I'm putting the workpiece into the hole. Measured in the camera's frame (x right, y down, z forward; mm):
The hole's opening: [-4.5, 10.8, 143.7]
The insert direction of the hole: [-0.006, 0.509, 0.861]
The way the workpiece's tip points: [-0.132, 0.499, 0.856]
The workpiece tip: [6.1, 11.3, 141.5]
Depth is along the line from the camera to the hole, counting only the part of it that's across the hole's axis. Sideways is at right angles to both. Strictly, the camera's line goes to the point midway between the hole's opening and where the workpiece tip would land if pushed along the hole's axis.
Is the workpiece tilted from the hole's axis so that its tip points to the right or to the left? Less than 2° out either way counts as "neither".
left
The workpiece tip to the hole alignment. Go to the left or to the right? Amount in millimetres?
10.7 mm left
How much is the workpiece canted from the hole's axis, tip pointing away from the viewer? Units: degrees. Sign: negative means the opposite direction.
0.2
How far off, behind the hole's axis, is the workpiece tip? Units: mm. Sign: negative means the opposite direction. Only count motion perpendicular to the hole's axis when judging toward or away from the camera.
-1.3
